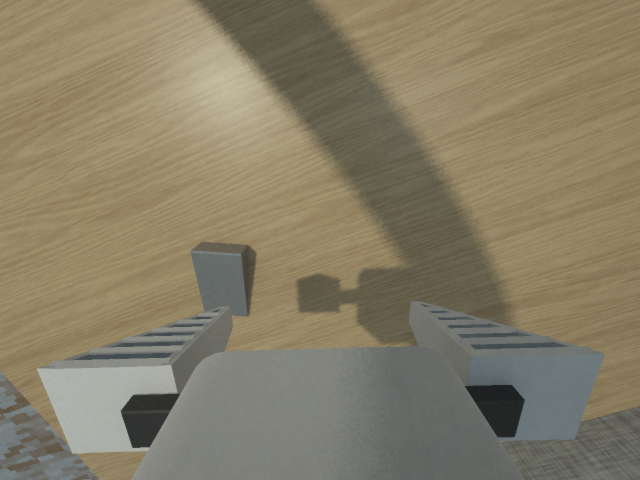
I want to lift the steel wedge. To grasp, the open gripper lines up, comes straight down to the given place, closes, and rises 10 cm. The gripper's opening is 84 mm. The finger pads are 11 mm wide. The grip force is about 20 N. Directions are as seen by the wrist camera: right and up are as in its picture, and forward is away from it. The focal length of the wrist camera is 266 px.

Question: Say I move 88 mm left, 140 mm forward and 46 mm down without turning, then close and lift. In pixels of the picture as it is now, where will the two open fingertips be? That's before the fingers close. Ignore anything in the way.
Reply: (190, 321) and (274, 319)

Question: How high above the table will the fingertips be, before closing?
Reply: 6 mm

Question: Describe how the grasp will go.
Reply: The fingers miss it, and close on air.
